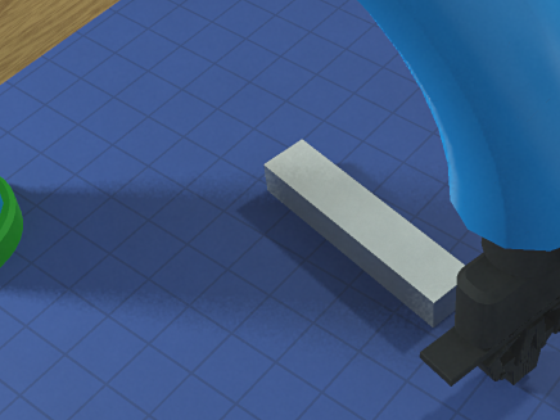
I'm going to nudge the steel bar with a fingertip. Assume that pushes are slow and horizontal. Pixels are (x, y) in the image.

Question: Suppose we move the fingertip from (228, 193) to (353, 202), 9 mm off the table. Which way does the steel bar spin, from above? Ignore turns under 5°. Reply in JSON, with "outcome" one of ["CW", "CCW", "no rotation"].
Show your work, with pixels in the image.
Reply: In the image, it goes mostly right.
The center of mass is at (364, 228).
The push's line passes above the center of mass.
Pushing right, above the center of mass, turns it clockwise.
Answer: {"outcome": "CW"}
